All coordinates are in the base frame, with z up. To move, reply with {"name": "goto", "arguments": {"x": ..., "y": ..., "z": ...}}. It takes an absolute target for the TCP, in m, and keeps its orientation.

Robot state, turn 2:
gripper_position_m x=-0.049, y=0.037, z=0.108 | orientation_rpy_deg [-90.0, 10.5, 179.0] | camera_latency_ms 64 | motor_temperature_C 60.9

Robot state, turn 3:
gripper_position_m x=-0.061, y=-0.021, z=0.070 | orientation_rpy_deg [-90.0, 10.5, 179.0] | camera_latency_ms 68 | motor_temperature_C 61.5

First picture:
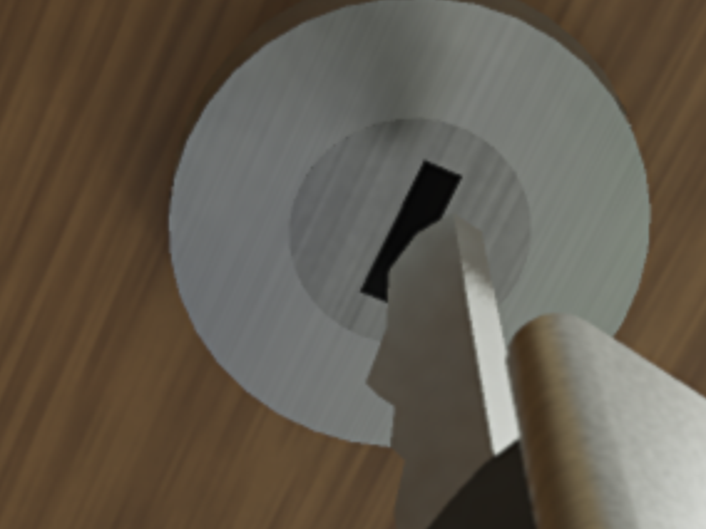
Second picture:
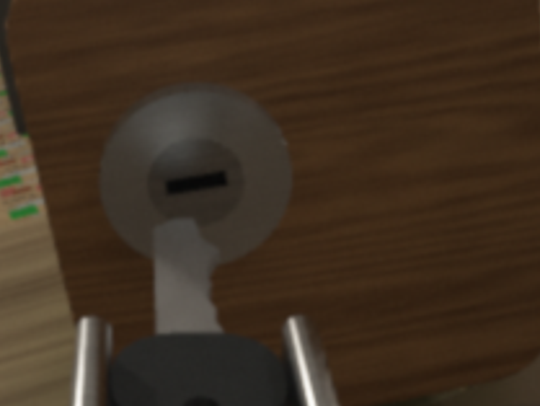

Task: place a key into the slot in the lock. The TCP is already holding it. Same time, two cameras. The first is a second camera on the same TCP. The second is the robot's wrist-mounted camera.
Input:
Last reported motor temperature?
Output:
61.5 C

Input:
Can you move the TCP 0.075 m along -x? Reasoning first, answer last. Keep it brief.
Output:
Now at x=-0.061, y=-0.021, z=0.070
Move by x=-0.075, y=0.000, z=0.000
x: -0.061 - 0.075 = -0.136
y: -0.021 + 0.000 = -0.021
z: 0.070 + 0.000 = 0.070
Answer: {"name": "goto", "arguments": {"x": -0.136, "y": -0.021, "z": 0.070}}

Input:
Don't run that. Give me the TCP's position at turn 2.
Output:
x=-0.049, y=0.037, z=0.108
